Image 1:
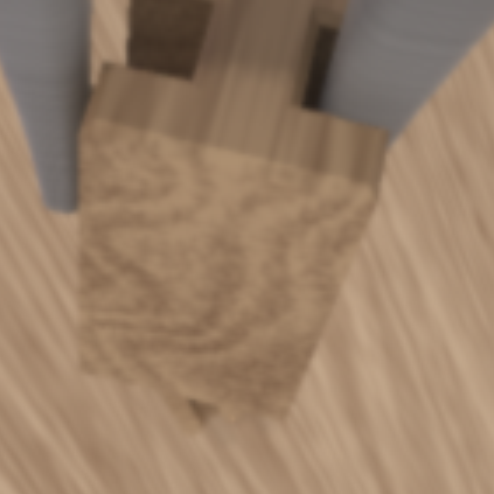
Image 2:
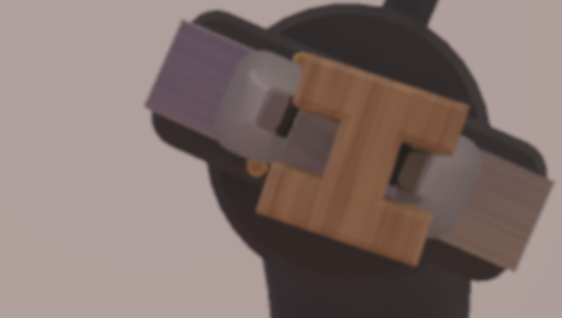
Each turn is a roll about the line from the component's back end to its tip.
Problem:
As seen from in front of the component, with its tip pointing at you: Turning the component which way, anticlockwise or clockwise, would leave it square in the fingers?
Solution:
Clockwise

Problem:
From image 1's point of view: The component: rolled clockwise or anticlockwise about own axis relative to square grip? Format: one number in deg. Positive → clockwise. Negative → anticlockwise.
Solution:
5
